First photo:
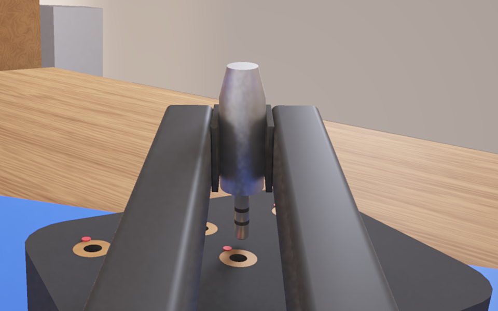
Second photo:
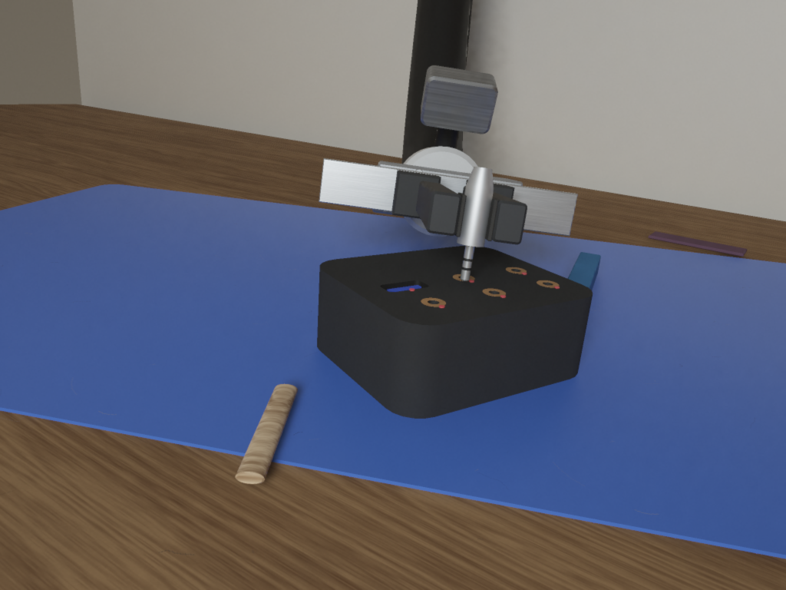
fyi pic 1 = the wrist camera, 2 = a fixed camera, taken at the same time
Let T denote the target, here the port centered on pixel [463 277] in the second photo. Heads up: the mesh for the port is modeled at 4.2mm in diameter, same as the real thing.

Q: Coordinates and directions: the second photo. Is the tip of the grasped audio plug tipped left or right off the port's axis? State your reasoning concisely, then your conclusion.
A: Tip at (464,280)
30 mm back along its center line: (477,201)
If it were straight, that would be at (473,202)
The difference has a component of 3.8 px right
At about 2.73 px/mm, that's 3.8 / 2.73 = 1.4 mm
Its rear end leans asin(1.4 / 30) = 3° that way, so its tip points left
Final answer: Left

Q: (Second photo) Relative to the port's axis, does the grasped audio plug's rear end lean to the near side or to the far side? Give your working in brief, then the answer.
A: If it were straight, the grasped audio plug would be seen about 72° from end-on
It's seen about 80° from end-on
Its rear end leans 80 - 72 = 8° to the far side, so its tip points to the near side
Final answer: Far side

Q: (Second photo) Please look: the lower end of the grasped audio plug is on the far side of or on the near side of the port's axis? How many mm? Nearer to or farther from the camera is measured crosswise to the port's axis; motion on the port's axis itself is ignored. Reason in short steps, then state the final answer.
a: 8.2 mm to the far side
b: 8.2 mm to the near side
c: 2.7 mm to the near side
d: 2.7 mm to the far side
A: The second photo: tip at (464,280), port at (463,277)
The first photo: tip at (241,237), port at (238,258)
Let g be the gap along the axis, d the offset away from the second photo's camera, and s the offset to the right in the second photo
s ≈ 0.5 mm
In the second photo it looks -1.0 mm out along the axis: 0.95 g + 0.3 d = -1.0
In the first photo it looks 5.1 mm out along the axis: 0.89 g - 0.45 d + 0.05 s = 5.1
Solving: g = 1.5 mm, d = -8.2 mm
Final answer: b
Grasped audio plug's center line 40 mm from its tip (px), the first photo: (242,77)
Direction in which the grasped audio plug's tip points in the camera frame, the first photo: [-0.01, 0.92, 0.39]
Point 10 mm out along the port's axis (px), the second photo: (466,253)
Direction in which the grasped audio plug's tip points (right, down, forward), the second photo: [-0.14, 0.97, 0.22]
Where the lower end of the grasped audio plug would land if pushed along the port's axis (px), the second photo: (464,284)
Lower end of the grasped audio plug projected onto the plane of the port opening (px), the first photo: (241,242)

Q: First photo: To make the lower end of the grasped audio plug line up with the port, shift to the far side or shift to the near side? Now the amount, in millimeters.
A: Near side, 8.2 mm

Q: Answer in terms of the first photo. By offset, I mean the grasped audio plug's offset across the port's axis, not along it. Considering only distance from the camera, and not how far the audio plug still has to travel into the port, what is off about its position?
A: It is too far from the camera
